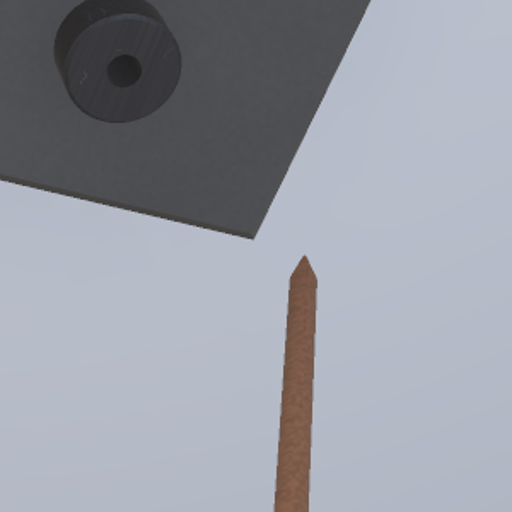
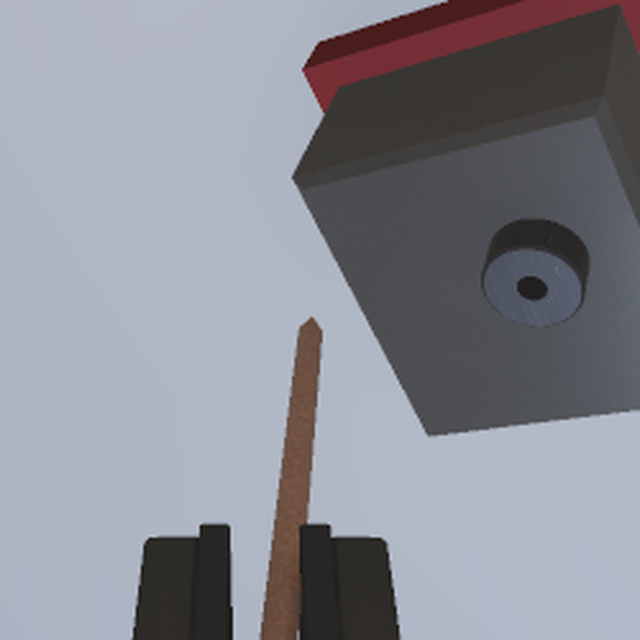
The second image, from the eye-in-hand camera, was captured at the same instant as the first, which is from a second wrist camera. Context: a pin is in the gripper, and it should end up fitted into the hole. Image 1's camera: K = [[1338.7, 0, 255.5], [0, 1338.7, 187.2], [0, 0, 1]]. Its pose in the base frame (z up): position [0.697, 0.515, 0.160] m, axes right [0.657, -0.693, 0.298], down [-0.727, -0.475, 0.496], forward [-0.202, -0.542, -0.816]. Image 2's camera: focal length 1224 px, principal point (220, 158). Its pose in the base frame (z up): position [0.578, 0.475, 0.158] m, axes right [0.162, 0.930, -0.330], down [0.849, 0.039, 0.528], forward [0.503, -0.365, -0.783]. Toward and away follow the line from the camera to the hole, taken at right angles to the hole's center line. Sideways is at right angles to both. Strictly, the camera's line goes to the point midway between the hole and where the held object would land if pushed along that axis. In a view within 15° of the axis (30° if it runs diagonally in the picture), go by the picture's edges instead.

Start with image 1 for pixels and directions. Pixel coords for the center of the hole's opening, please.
(124, 71)
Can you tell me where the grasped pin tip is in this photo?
(304, 257)
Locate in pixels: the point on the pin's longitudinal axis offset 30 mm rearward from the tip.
(293, 459)
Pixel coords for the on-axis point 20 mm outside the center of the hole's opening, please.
(173, 167)
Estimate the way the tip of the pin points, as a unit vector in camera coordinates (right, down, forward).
[0.06, -0.53, 0.85]
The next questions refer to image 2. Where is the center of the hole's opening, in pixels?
(532, 288)
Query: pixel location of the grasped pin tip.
(311, 318)
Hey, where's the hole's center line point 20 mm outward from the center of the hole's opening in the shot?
(507, 403)
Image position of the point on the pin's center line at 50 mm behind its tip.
(284, 582)
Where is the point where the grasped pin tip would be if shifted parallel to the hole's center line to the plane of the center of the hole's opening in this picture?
(337, 258)
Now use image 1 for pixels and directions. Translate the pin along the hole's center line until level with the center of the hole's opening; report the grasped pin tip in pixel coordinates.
(269, 199)
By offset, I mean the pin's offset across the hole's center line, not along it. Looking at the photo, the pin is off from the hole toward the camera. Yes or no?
No
